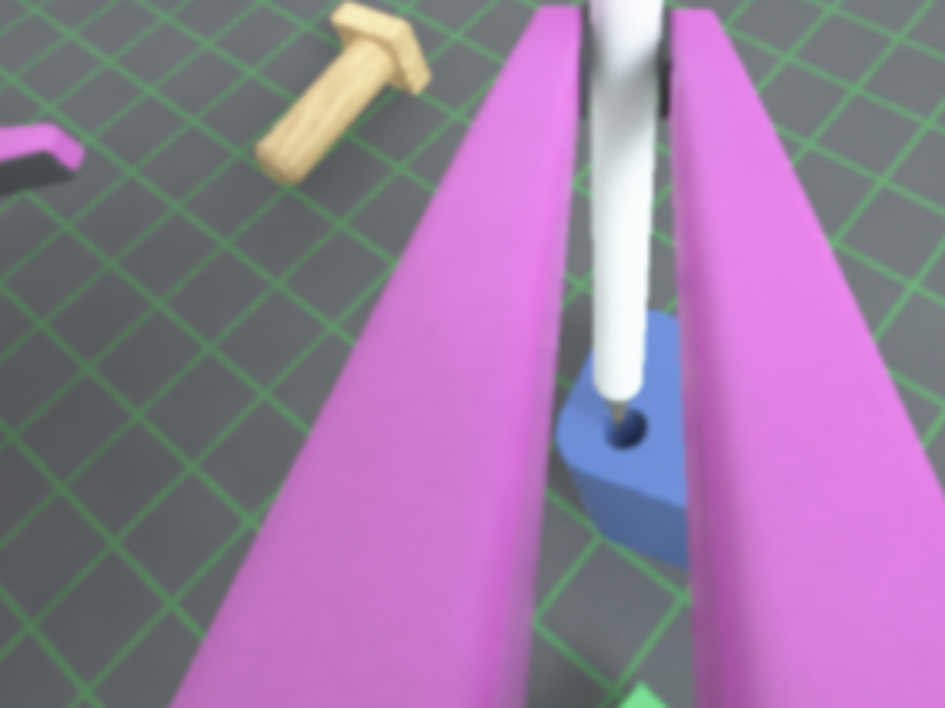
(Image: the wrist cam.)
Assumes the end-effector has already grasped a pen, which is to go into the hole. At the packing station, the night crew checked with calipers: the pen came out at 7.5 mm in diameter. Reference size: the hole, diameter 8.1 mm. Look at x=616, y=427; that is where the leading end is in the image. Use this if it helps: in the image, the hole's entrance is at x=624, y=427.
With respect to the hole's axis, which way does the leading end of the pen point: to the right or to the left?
left
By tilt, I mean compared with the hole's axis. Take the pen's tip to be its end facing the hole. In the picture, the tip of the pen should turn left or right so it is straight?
right
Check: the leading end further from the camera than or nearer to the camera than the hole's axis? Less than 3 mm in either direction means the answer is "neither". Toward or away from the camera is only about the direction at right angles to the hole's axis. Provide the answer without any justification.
neither
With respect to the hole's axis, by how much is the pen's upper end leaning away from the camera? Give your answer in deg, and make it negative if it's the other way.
-4
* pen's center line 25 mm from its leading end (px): x=618, y=356
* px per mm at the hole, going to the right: 5.8
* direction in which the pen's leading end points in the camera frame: [-0.03, 0.65, 0.76]
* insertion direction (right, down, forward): [0.14, 0.65, 0.74]
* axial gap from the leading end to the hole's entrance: 2.5 mm
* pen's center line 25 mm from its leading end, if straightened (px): x=591, y=355
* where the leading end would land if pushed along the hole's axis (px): x=619, y=434
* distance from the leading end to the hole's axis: 1.5 mm
